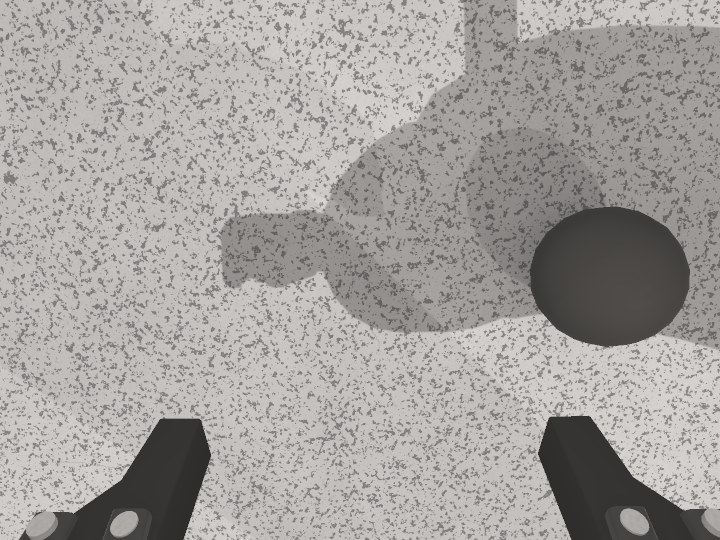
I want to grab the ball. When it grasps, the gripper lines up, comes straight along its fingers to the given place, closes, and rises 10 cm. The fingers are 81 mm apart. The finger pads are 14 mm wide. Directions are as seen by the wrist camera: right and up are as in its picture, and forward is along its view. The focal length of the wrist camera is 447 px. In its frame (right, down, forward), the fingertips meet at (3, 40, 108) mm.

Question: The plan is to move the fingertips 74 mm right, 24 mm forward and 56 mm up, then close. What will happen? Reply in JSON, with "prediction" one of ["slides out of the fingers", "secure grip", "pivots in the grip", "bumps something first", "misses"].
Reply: {"prediction": "slides out of the fingers"}
